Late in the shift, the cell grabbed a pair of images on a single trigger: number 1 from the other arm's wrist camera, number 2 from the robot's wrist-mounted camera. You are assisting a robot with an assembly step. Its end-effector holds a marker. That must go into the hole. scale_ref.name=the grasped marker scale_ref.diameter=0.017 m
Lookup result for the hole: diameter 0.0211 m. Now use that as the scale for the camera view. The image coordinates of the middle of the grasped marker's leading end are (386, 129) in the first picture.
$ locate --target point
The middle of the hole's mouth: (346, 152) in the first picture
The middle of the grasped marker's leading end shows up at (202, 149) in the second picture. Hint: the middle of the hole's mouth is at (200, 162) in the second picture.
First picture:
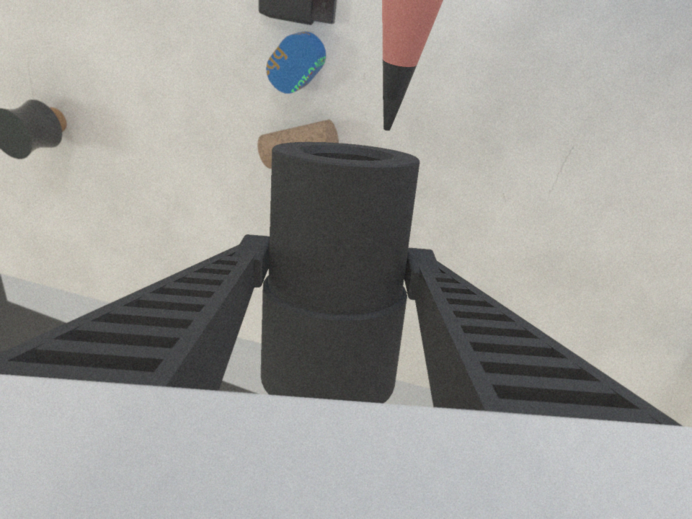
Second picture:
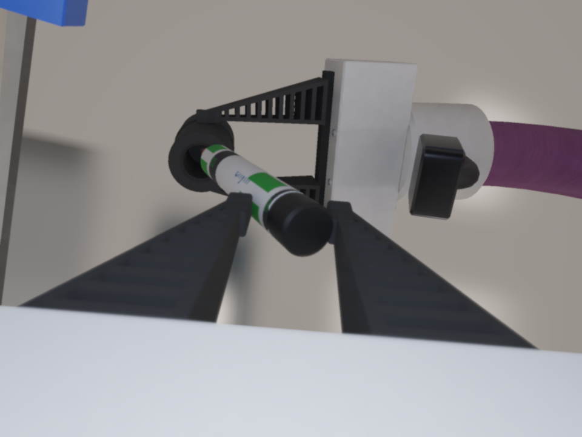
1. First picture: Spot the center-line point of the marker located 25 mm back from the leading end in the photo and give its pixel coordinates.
(407, 21)
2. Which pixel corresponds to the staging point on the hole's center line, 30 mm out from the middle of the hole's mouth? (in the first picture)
(356, 24)
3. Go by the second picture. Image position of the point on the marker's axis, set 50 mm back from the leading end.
(225, 167)
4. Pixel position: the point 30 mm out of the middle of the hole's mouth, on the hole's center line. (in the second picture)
(196, 177)
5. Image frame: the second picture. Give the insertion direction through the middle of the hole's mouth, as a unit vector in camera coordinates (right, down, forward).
[-0.13, -0.39, 0.91]
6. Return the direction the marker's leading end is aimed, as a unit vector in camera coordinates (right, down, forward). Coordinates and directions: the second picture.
[-0.41, -0.32, 0.85]
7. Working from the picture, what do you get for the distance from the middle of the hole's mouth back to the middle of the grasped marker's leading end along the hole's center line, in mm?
7 mm
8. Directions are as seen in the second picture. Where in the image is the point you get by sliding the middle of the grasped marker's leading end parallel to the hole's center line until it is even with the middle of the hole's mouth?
(203, 147)
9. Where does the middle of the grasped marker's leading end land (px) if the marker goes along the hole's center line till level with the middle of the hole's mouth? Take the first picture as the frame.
(383, 156)
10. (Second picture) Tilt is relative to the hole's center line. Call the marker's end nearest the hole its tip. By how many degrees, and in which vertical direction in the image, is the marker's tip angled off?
2.4° down
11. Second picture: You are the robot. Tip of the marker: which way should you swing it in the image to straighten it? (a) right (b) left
a
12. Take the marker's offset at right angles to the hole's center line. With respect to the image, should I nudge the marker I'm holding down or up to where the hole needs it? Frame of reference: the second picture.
down
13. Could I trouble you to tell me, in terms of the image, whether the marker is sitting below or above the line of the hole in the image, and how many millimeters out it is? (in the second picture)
Above, 10 mm
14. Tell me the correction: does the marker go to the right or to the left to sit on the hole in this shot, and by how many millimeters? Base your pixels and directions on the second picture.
To the left, 2 millimeters
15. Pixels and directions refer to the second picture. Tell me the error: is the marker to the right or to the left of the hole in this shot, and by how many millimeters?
To the right, 2 millimeters
